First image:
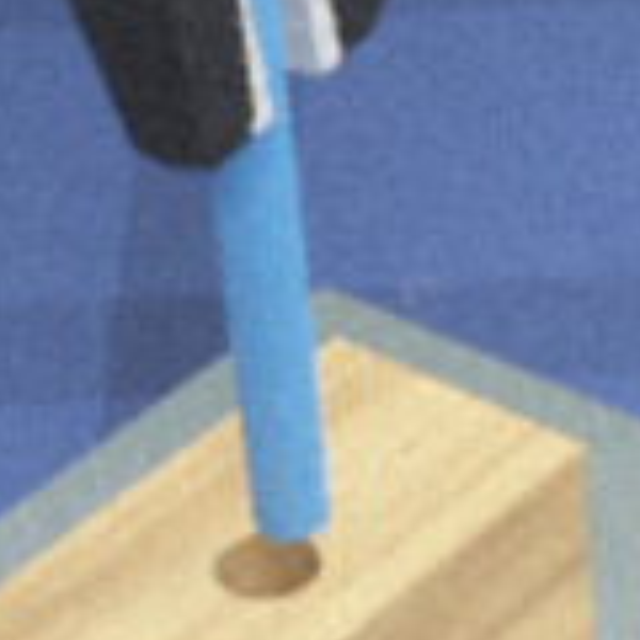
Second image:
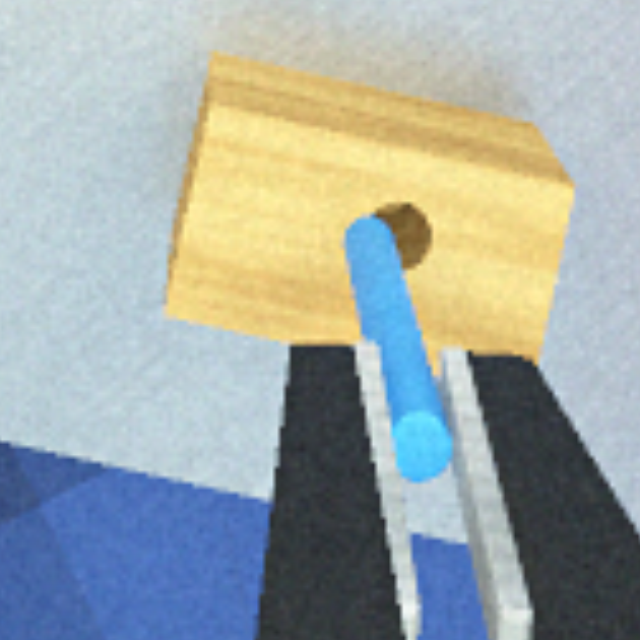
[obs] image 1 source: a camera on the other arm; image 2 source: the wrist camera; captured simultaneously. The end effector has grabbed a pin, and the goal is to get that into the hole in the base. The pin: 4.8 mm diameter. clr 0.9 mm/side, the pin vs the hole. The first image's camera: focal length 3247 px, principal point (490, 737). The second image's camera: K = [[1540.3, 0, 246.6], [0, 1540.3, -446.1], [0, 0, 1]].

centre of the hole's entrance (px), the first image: (267, 566)
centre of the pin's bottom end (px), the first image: (291, 519)
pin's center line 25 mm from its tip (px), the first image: (250, 160)
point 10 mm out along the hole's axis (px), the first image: (250, 431)
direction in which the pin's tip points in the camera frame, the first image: [0.05, 0.74, 0.67]
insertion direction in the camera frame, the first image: [0.05, 0.74, 0.67]
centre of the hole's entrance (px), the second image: (398, 236)
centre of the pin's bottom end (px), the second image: (367, 240)
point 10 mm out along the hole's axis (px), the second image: (411, 280)
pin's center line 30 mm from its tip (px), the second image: (406, 395)
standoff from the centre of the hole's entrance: 1.4 mm
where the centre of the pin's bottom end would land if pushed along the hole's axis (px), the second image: (366, 235)
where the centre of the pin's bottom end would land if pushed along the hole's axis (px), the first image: (293, 537)
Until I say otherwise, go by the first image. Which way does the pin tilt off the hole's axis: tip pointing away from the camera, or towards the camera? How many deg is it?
0 degrees
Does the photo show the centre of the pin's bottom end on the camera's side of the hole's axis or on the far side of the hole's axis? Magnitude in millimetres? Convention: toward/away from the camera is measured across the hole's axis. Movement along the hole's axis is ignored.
far side, 2.5 mm
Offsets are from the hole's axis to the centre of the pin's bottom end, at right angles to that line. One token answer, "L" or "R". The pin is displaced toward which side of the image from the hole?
R
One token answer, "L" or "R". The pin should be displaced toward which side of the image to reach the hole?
L
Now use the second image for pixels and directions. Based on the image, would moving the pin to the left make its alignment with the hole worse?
Yes
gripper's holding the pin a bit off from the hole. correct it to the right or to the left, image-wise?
to the right
